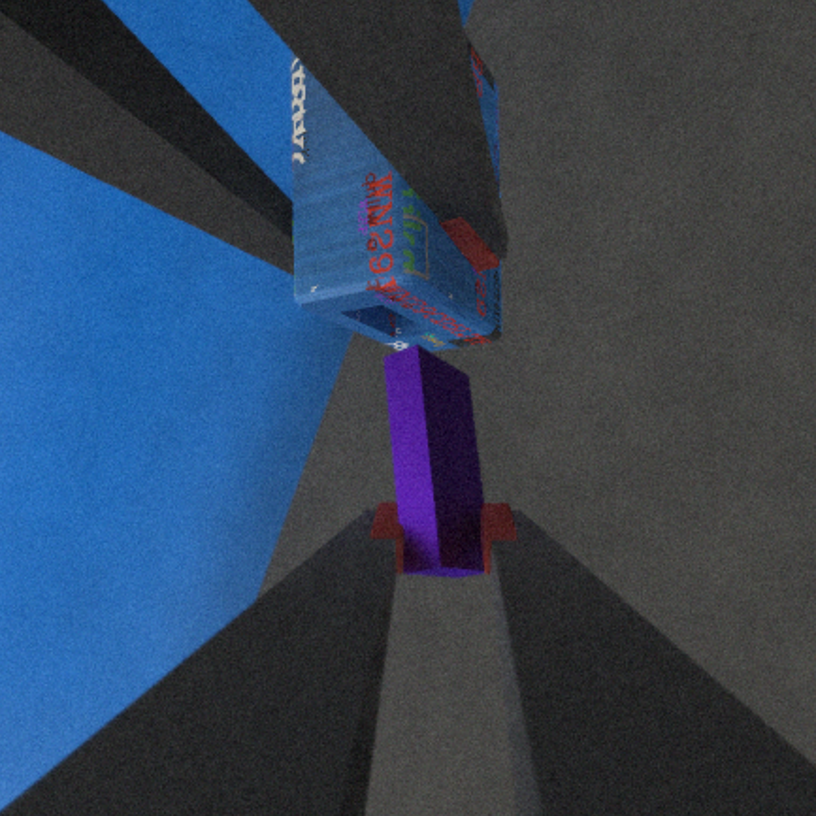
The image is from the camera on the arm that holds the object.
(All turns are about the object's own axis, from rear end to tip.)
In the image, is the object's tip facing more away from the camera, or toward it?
away
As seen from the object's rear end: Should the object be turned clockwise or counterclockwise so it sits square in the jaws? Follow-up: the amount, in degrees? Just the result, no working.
clockwise, 32 degrees
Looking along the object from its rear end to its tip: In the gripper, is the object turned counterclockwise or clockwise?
counterclockwise
